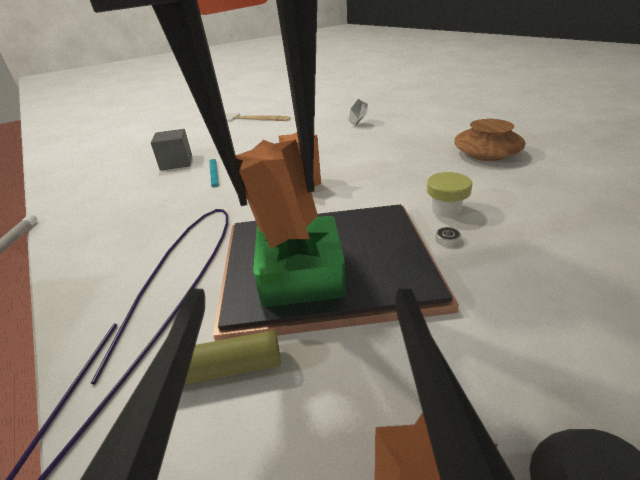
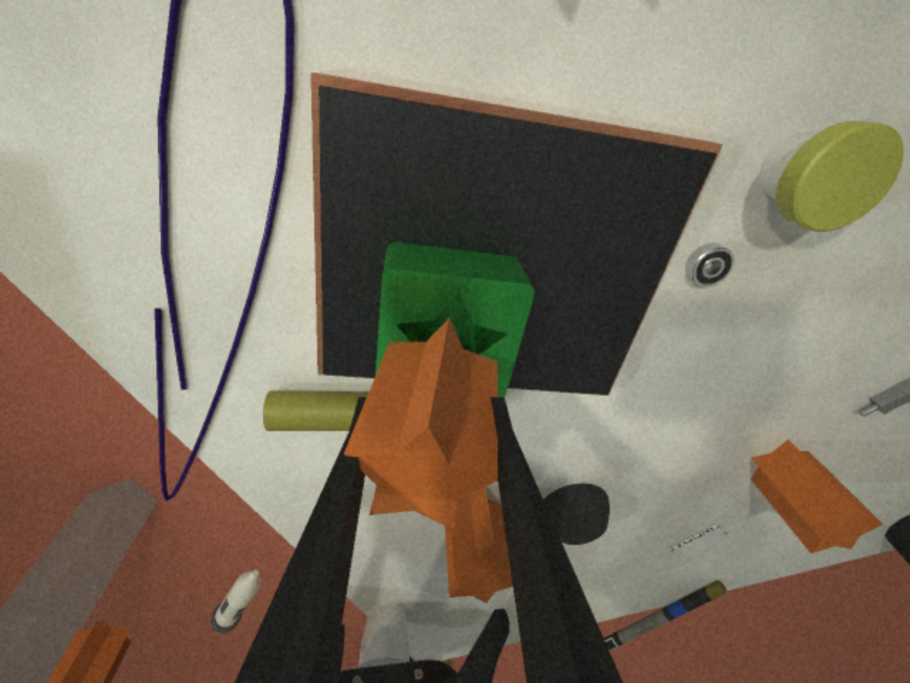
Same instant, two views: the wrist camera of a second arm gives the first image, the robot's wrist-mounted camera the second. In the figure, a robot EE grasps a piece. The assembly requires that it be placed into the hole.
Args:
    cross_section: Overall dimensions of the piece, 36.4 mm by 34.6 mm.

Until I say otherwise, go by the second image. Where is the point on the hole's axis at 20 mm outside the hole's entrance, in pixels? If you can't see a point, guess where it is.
[454, 379]
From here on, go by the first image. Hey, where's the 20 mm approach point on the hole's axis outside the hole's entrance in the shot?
[293, 214]
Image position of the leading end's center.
[289, 228]
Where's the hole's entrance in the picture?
[297, 242]
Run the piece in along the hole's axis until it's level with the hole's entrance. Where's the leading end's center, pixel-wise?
[291, 244]
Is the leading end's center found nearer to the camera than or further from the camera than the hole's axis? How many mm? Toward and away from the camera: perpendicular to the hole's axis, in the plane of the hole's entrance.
1 mm nearer
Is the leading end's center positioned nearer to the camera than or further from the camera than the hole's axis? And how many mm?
1 mm nearer
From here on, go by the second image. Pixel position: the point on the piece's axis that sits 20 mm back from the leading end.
[433, 405]
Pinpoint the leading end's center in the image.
[441, 366]
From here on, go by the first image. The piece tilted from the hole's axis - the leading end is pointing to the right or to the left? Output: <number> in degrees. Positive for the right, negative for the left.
9
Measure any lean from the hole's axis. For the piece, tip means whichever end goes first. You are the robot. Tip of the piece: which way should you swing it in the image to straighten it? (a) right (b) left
b
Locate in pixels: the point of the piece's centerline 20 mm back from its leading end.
[279, 199]
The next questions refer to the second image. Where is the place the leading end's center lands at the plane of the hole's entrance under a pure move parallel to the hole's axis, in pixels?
[439, 347]
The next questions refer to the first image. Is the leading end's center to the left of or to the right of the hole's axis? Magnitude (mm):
4 mm left
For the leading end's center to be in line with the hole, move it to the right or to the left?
Right
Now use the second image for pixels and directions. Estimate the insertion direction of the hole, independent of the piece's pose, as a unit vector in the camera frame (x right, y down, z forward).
[-0.08, -0.55, 0.83]
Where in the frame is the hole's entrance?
[449, 344]
